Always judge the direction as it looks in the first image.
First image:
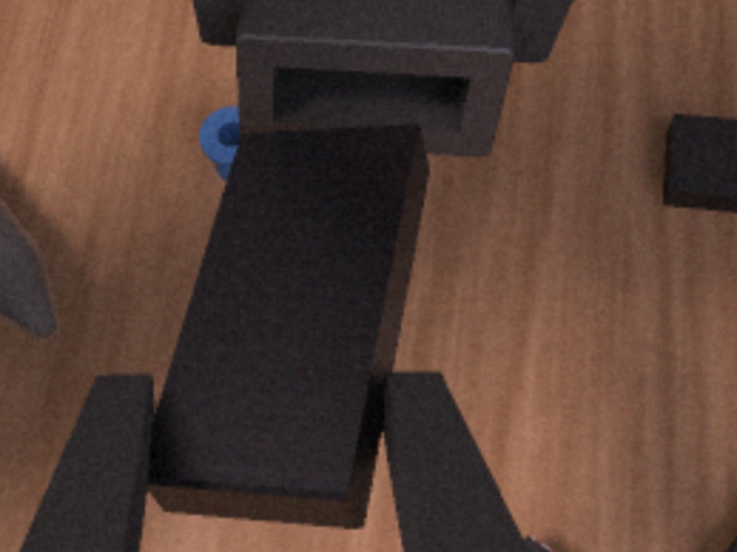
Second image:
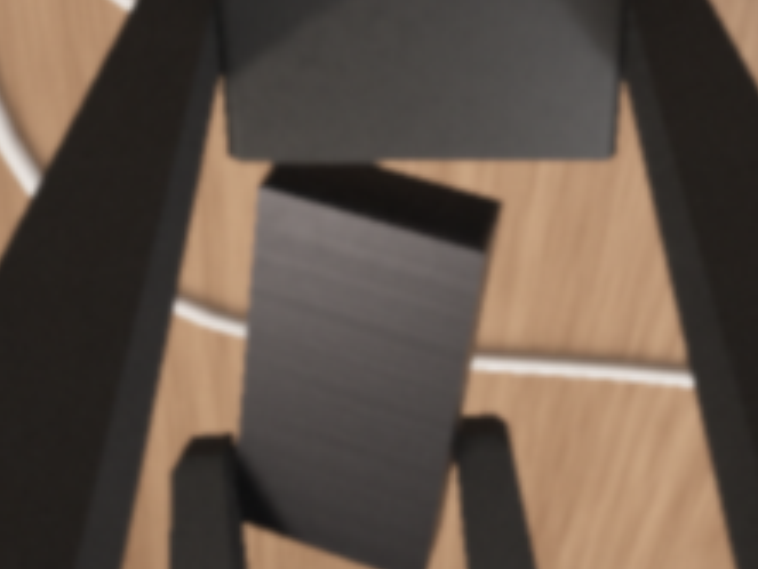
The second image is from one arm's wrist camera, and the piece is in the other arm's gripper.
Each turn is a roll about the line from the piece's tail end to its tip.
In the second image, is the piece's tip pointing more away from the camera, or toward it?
Toward

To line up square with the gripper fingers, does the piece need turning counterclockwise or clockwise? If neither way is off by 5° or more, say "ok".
Clockwise

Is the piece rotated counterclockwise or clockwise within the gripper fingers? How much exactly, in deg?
16° counterclockwise
